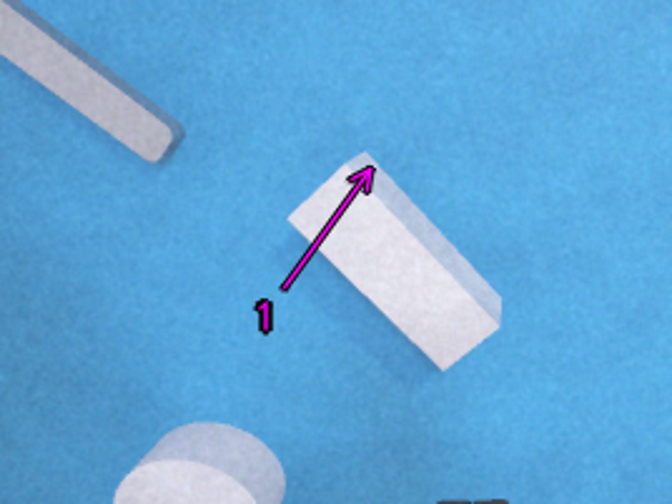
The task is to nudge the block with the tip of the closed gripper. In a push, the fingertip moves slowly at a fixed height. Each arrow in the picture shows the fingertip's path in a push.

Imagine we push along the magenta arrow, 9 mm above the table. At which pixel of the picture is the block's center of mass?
(404, 262)

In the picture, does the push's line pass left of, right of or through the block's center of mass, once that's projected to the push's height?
Left of it

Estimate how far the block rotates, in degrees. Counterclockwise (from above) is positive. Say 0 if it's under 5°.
-42
